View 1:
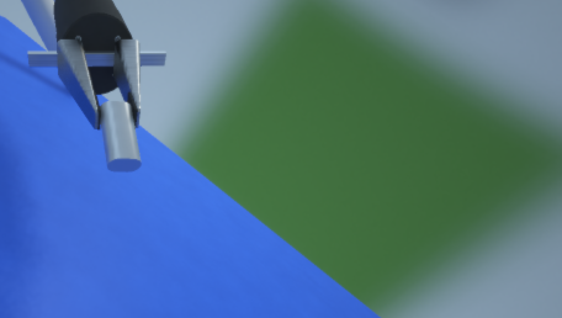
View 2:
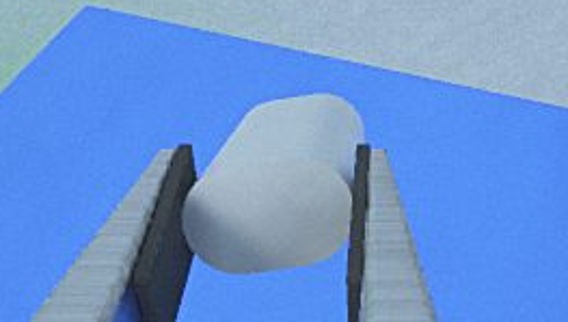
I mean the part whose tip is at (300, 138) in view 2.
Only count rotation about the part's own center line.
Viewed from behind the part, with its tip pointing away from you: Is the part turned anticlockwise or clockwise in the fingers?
anticlockwise

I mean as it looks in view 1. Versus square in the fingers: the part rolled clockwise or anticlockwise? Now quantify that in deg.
clockwise, 9 degrees

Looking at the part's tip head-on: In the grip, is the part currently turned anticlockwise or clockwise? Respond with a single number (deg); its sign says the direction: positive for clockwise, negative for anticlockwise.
9
